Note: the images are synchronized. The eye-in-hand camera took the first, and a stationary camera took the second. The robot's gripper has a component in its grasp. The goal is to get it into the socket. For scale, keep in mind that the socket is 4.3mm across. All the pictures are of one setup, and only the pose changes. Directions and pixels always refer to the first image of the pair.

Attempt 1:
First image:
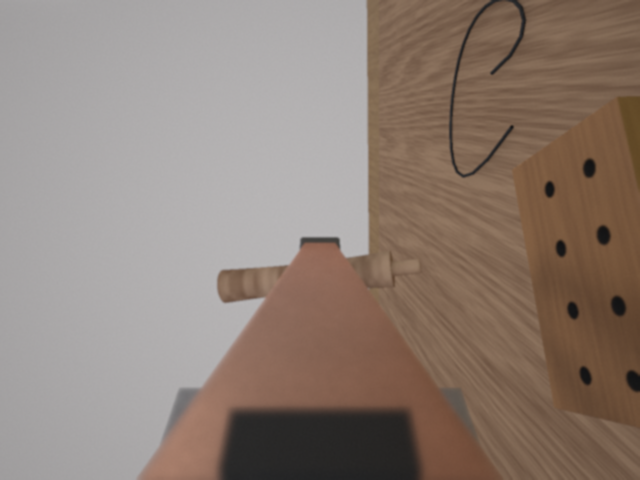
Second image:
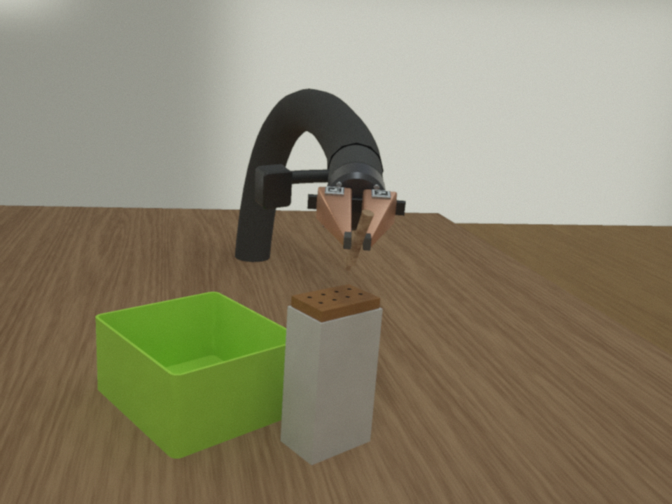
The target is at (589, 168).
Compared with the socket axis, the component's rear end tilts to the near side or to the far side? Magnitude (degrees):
far side, 21 deg
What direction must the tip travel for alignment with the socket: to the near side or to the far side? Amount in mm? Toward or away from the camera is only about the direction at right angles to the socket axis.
near side, 24.8 mm

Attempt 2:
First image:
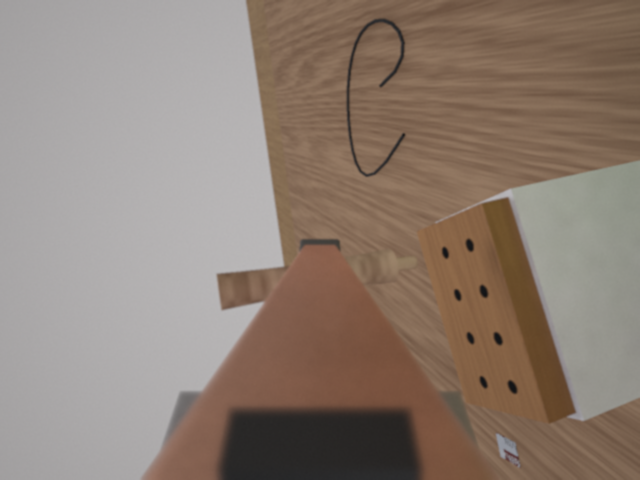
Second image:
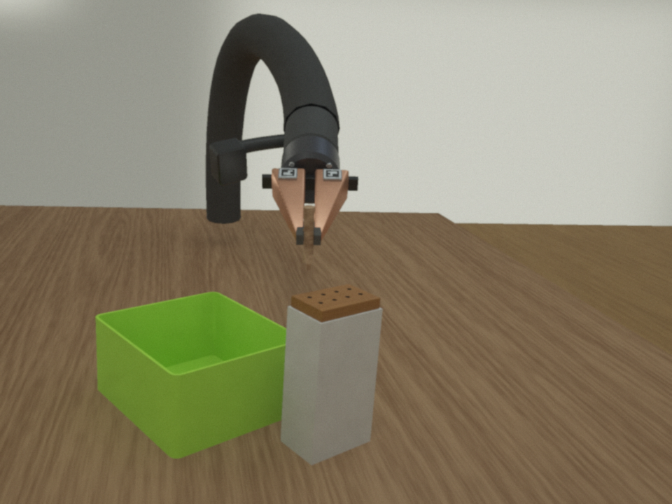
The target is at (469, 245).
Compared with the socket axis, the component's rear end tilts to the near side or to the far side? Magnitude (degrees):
far side, 3 deg
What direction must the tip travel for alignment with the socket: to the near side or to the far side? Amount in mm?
far side, 5.6 mm

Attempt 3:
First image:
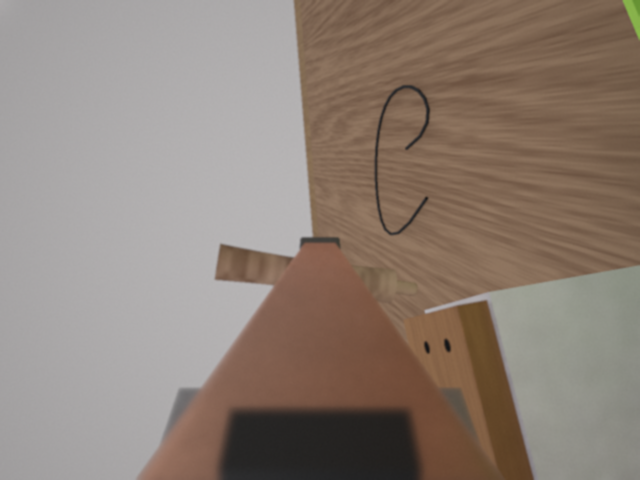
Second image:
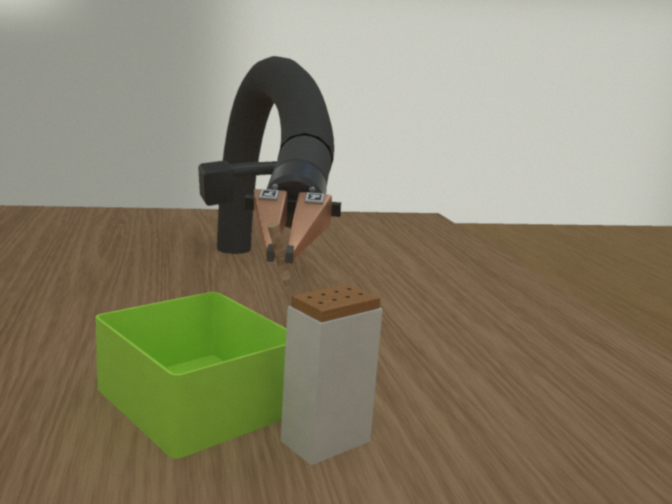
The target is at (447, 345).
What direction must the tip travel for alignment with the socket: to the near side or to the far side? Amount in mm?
far side, 9.9 mm

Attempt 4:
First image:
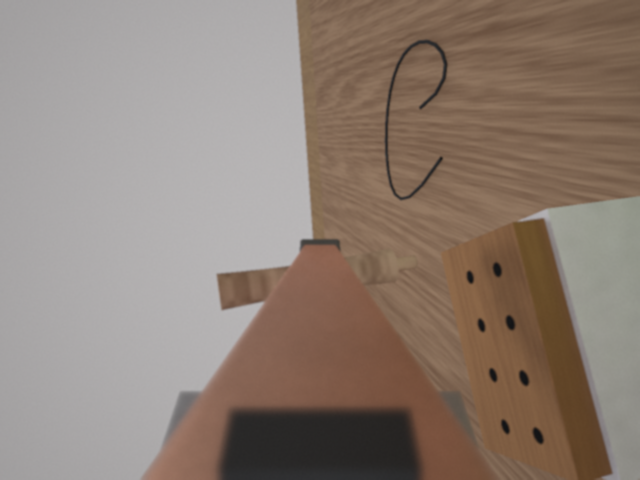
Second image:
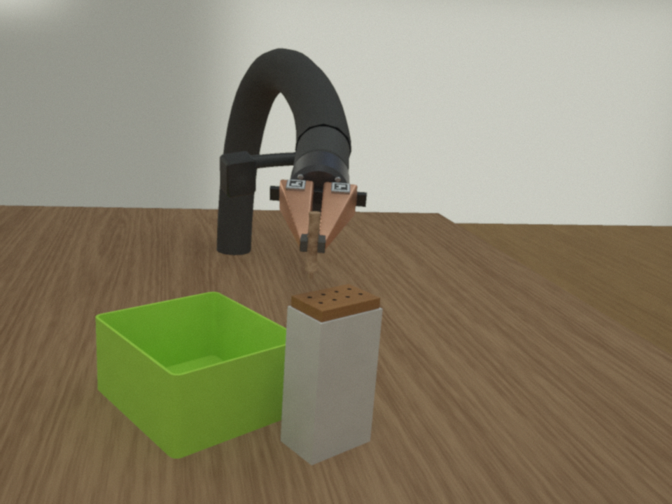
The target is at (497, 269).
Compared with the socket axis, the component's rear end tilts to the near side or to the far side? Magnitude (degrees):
0 deg
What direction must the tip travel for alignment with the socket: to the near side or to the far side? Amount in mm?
near side, 8.4 mm
